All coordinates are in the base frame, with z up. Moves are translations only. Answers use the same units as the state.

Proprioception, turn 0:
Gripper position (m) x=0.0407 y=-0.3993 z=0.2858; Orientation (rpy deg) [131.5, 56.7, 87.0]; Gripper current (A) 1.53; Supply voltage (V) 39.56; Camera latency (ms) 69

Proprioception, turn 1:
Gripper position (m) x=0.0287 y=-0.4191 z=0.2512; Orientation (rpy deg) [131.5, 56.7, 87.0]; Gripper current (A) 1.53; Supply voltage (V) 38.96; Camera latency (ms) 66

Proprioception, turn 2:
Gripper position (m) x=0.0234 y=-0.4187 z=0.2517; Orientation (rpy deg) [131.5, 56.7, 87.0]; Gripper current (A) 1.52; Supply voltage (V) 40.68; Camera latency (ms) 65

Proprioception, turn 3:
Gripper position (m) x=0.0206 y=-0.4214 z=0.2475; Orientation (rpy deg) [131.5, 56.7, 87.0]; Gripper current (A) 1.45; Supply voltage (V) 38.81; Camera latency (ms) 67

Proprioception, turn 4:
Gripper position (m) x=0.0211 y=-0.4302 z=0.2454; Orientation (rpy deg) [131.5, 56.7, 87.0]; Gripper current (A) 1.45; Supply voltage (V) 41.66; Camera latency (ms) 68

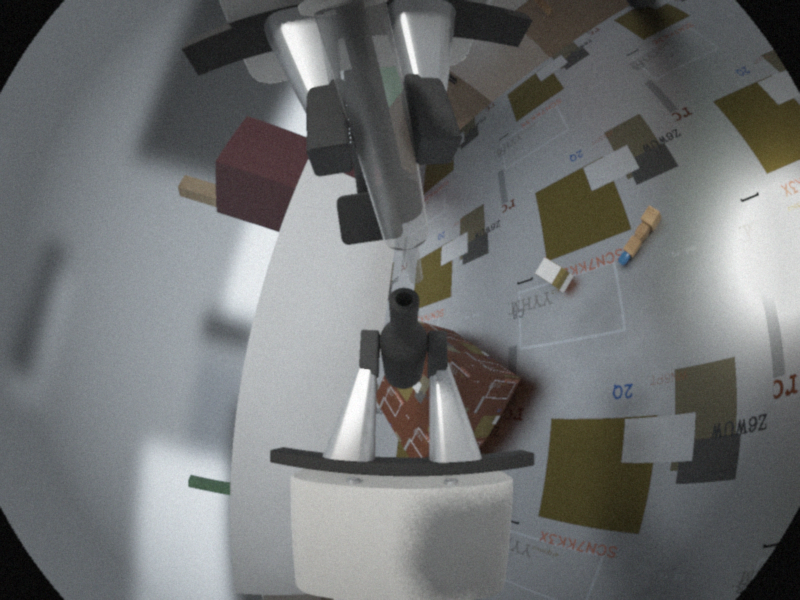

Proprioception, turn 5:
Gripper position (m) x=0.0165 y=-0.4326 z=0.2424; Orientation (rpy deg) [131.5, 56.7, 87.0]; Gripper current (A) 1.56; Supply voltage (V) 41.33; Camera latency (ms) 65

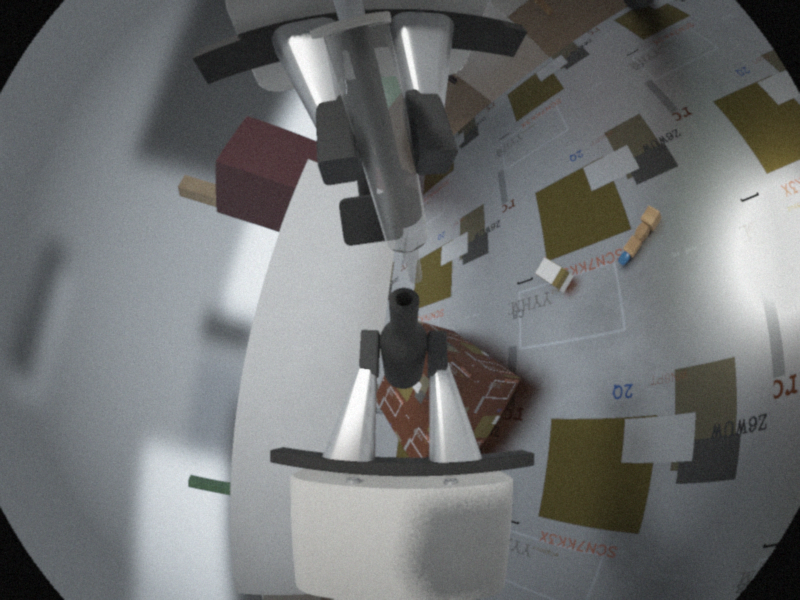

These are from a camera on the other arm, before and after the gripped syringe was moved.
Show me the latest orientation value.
[131.5, 56.7, 87.0]

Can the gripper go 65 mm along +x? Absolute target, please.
x=0.0815 y=-0.4326 z=0.2424
